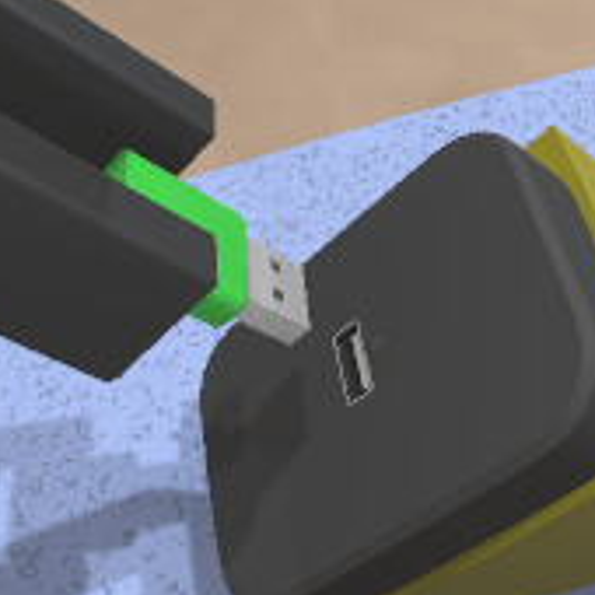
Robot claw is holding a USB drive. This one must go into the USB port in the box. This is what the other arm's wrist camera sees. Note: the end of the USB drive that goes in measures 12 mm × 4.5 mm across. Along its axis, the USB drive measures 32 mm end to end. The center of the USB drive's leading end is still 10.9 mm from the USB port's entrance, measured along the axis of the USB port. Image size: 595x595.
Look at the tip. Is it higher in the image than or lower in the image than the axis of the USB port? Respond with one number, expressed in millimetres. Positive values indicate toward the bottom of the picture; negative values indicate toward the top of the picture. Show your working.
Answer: Tip at [296, 305], USB port at [352, 362]
Gap along the axis ≈ 10.9 mm
Pushed straight in, it lands at [351, 329]
Its miss has a component of 29.6 px toward the top of the picture
Scale that way ≈ 6.73 px/mm
Offset = 29.6 / 6.73 = 4.4 mm
Answer: -4.4
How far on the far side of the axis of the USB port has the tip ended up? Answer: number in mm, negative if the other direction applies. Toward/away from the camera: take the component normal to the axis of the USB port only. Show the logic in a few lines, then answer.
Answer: Tip at [296, 305], USB port at [352, 362]
Gap along the axis ≈ 10.9 mm
Pushed straight in, it lands at [351, 329]
Its miss has a component of 14.2 px further from the camera
Scale that way ≈ 4.31 px/mm
Offset = 14.2 / 4.31 = 3.3 mm
Answer: +3.3
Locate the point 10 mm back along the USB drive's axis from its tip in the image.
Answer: [242, 277]
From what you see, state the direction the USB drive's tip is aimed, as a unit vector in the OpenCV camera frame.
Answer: [0.64, 0.40, 0.65]
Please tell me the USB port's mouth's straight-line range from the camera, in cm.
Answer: 13.4 cm
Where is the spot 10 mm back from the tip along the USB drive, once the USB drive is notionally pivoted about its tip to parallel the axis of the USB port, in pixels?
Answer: [242, 281]
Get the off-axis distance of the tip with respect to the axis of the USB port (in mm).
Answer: 5.5
